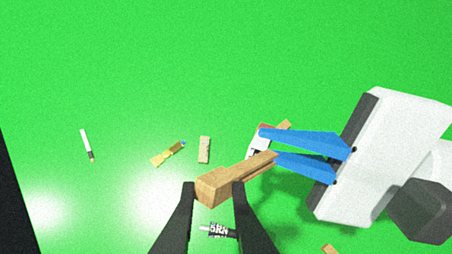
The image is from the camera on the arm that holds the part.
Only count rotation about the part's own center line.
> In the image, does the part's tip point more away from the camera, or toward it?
away
